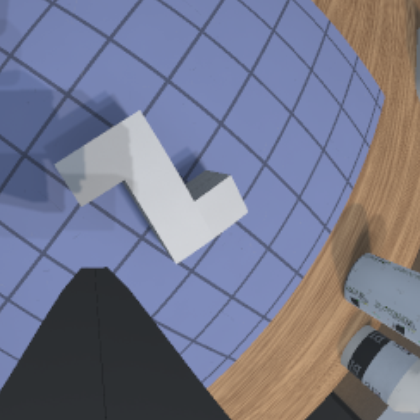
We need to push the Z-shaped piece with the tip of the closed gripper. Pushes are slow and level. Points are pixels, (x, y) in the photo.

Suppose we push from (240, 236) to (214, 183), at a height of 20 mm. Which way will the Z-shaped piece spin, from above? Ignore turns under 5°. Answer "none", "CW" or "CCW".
CCW
